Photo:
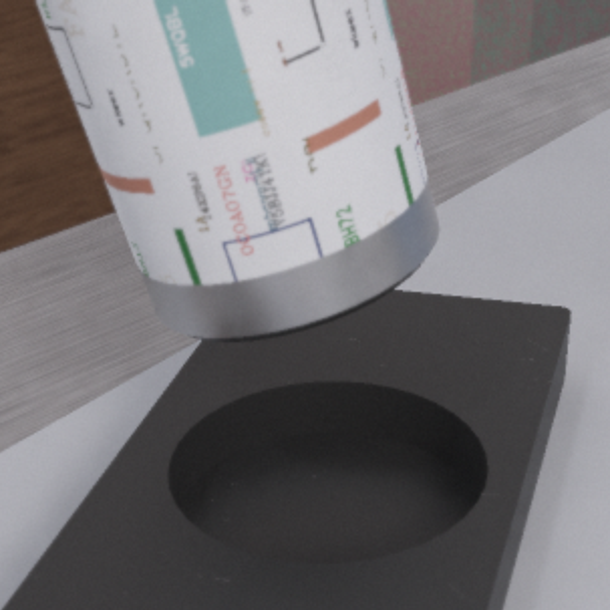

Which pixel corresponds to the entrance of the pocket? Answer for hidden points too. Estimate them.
(326, 463)

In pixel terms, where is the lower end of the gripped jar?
(297, 272)

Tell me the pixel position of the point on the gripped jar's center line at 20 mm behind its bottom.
(267, 173)

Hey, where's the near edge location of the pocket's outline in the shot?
(331, 563)

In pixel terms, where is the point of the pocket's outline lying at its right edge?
(486, 457)

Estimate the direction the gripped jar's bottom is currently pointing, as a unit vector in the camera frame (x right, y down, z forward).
[0.29, 0.81, 0.52]

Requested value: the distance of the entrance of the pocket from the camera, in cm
24.2 cm

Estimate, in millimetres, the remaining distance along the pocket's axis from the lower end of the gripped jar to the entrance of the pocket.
31 mm

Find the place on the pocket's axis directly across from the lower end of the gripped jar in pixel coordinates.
(322, 319)

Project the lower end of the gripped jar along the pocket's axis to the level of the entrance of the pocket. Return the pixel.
(303, 410)

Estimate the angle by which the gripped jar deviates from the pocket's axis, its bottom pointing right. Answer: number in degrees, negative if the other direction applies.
+14

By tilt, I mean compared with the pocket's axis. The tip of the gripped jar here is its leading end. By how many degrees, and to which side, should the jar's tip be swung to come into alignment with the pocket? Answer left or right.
14 degrees, left

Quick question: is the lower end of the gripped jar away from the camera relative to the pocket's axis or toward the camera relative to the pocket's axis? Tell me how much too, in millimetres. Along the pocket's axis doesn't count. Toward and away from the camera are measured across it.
19 mm away

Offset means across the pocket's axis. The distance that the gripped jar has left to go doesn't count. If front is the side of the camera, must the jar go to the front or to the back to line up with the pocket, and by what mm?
To the front, 19 mm.

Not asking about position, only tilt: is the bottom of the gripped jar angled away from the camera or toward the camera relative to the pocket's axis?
toward

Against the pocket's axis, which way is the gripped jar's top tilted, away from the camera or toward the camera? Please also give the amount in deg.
3 degrees away
